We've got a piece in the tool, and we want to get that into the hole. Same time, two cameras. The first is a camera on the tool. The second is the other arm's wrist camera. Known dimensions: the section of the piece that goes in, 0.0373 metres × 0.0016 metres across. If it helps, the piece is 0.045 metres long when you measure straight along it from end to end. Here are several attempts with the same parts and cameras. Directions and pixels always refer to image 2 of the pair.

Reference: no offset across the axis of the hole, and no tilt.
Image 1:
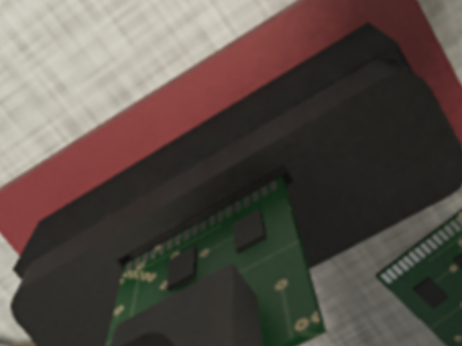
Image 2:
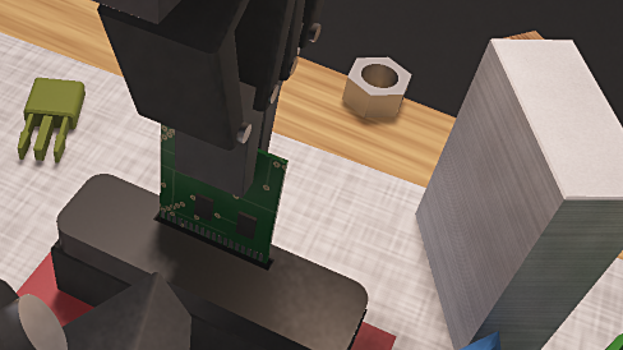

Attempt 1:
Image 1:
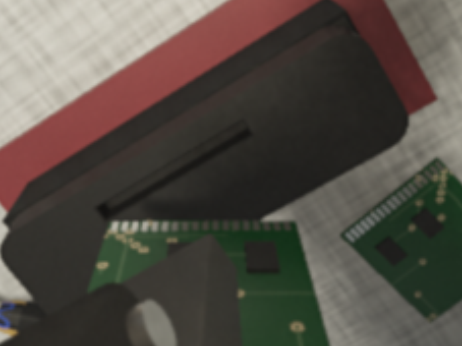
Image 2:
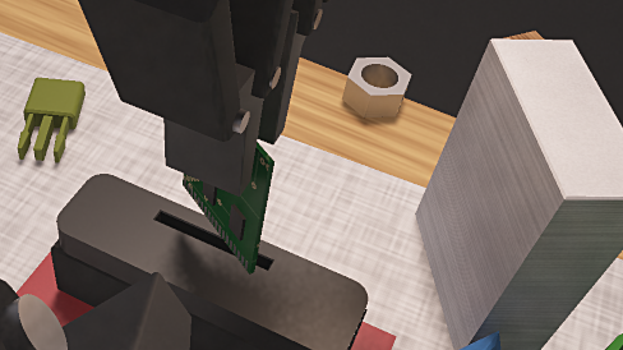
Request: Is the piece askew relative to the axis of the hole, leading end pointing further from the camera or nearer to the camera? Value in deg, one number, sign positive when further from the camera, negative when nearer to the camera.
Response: 0
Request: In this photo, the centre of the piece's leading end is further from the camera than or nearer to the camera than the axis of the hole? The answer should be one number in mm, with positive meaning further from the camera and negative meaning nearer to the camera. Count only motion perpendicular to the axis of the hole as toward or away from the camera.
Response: -8.0
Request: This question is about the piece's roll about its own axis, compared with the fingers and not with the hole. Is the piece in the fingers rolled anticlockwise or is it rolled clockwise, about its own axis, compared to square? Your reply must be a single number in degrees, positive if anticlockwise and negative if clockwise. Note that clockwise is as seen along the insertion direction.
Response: -32
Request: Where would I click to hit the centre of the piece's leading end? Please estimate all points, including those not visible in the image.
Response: (216, 227)
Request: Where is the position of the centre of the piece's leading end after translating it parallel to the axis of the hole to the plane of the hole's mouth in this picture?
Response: (213, 260)
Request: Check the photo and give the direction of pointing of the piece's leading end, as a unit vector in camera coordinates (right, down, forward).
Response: [-0.04, 0.64, 0.77]

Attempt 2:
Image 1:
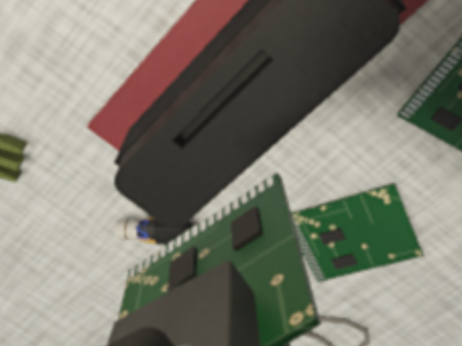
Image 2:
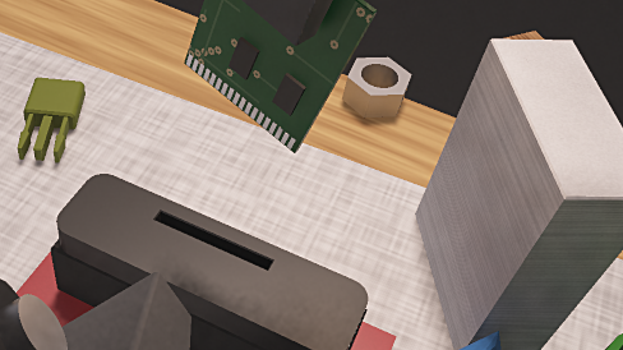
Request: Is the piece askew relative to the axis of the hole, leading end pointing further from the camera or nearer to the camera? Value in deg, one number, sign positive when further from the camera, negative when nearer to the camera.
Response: 3
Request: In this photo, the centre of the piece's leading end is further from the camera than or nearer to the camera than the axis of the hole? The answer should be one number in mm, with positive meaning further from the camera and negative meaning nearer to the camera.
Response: -1.4
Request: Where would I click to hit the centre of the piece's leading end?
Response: (239, 106)
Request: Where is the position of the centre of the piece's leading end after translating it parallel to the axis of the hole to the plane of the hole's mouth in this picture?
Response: (222, 244)
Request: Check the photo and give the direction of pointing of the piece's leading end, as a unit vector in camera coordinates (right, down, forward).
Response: [-0.24, 0.56, 0.79]

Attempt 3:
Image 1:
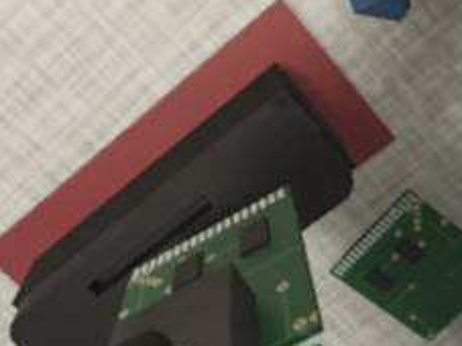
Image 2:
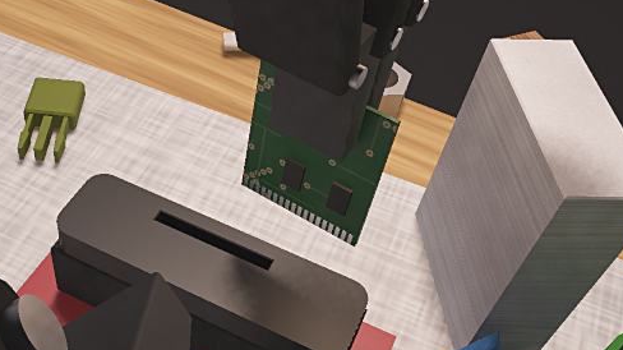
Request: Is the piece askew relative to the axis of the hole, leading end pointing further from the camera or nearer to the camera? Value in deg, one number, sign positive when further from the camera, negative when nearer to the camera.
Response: -2
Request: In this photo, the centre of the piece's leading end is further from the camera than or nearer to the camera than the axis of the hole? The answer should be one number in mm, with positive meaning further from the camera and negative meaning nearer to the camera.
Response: -3.9
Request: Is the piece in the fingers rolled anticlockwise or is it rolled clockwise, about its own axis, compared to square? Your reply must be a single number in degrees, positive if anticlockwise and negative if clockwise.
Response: 0
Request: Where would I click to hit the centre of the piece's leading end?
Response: (297, 213)
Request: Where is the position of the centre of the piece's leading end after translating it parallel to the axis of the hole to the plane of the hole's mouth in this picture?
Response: (285, 262)
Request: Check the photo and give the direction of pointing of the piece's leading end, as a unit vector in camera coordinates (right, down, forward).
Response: [-0.06, 0.67, 0.74]

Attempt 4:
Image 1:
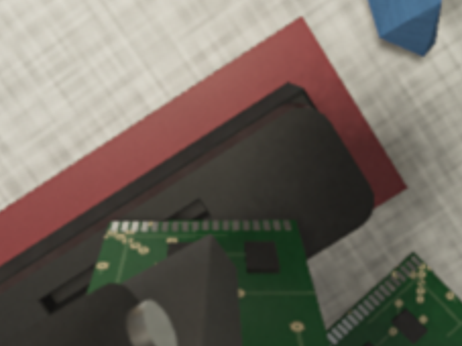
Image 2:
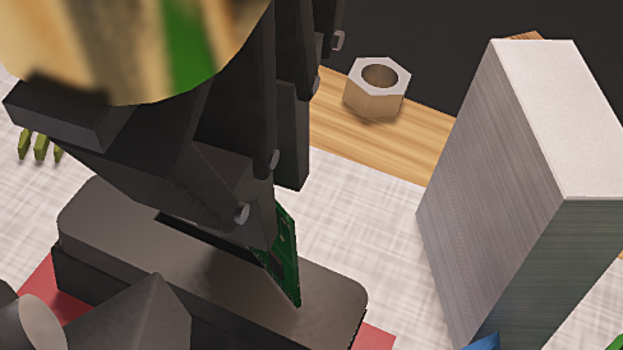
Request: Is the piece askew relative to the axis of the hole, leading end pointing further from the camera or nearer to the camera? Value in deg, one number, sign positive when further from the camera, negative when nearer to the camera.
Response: 7
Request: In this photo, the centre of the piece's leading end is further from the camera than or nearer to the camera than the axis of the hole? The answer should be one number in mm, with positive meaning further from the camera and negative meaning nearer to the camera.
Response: -7.8
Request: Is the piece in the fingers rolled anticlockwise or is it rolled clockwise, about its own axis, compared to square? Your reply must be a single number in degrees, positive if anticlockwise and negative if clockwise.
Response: -32
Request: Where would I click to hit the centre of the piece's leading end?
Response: (263, 262)
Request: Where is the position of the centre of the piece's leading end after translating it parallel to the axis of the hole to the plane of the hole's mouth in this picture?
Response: (262, 267)
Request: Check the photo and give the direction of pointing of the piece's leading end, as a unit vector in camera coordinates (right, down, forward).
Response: [0.16, 0.56, 0.81]

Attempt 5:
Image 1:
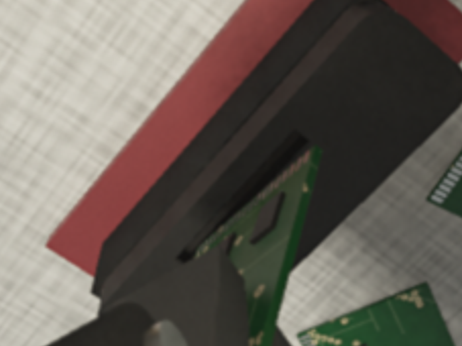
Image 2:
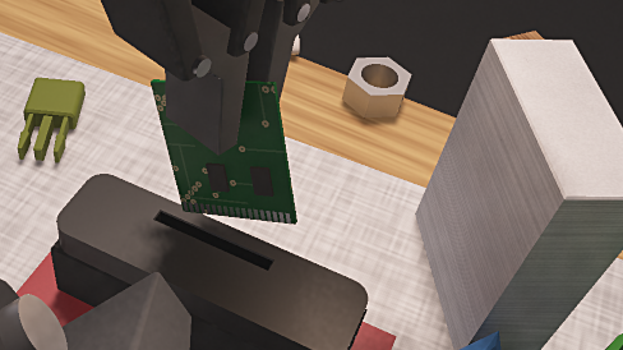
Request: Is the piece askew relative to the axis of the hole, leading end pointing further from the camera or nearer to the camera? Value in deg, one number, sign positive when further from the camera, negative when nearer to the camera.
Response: -15
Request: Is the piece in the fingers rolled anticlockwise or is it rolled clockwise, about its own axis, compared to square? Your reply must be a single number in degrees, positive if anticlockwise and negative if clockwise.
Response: 20
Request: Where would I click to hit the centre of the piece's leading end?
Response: (238, 216)
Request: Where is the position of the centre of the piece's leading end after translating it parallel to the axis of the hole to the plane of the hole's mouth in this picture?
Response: (234, 241)
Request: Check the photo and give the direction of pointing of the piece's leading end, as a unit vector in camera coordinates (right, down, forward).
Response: [0.21, 0.81, 0.54]
